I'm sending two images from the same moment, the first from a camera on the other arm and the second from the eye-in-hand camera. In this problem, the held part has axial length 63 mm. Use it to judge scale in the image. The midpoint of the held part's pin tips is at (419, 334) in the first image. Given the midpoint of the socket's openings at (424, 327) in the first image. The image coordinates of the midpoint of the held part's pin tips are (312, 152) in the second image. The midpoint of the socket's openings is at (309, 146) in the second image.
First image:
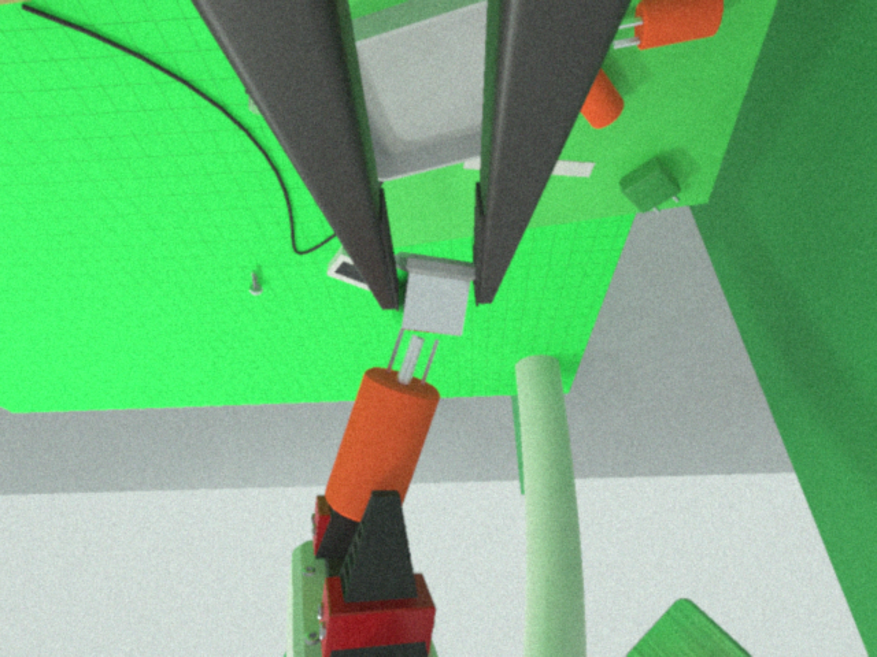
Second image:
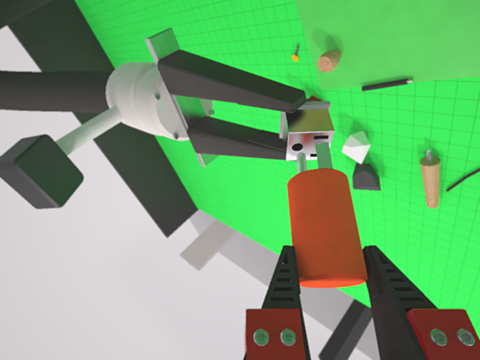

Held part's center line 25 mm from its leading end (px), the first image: (396, 402)
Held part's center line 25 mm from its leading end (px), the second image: (318, 197)
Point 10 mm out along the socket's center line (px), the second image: (312, 161)
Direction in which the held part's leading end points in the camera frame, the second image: [0.00, -0.88, 0.48]
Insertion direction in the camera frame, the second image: [0.00, -0.78, 0.63]
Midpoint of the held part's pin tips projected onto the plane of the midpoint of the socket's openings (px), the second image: (311, 148)
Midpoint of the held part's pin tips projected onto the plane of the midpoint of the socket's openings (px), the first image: (421, 326)
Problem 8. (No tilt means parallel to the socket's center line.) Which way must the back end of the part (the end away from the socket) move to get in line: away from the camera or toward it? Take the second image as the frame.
Toward it
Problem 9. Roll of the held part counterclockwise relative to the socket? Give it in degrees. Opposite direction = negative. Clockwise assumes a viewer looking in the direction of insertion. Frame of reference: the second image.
16
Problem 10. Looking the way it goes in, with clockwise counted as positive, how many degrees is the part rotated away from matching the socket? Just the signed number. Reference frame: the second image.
-16
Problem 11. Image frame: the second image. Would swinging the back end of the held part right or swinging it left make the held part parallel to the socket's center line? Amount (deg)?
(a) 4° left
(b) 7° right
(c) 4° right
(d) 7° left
c
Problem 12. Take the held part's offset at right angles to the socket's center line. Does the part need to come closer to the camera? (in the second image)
Yes.
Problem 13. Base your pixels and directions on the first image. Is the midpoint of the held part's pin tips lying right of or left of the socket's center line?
Left
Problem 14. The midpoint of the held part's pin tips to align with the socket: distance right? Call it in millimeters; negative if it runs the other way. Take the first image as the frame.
1.3
